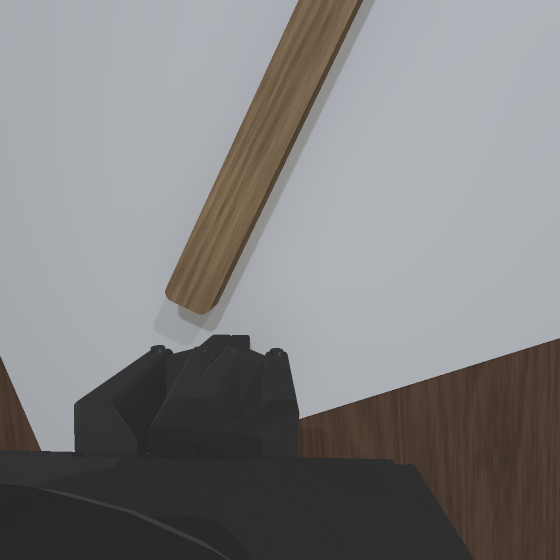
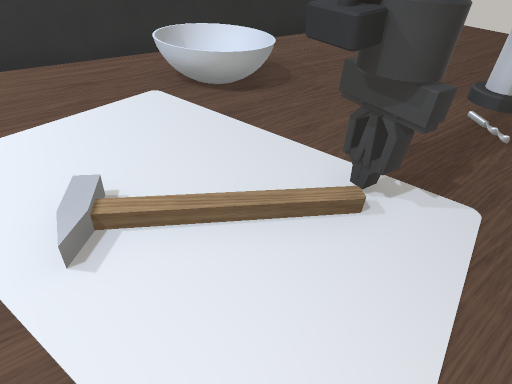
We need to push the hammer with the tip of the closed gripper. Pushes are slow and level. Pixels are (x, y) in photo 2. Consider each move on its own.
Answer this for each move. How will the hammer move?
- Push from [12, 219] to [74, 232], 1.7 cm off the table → It slides, and turns counterclockwise by about 25° (seen from above).
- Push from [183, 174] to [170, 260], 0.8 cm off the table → It slides, and turns clockwise by about 55° (seen from above).
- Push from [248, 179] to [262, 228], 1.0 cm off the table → It slides, and turns clockwise by about 25° (seen from above).
